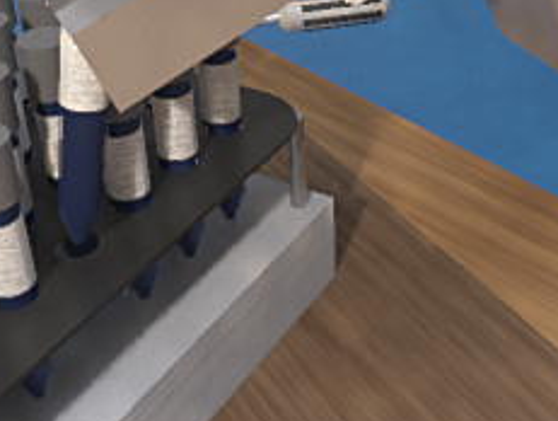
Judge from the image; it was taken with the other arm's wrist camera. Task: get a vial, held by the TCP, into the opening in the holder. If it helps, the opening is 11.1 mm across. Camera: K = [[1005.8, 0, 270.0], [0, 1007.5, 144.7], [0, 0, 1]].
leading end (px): (79, 241)
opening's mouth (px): (75, 243)
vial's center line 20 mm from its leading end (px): (81, 164)
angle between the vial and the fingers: 57°
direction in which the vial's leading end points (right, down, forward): [-0.12, 0.89, 0.44]
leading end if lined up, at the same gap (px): (74, 234)
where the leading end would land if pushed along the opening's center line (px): (80, 251)
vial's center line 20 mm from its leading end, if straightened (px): (65, 169)
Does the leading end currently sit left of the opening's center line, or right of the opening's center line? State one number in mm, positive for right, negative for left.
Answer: 0.8
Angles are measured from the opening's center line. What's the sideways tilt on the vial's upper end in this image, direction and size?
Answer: Right, 11°
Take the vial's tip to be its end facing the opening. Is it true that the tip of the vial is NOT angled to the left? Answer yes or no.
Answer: no
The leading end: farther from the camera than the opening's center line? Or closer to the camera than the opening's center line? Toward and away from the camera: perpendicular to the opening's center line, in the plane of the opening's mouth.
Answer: closer
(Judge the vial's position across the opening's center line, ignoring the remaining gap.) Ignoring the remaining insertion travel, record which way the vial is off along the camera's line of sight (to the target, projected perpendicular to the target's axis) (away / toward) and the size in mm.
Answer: Toward, 3.3 mm
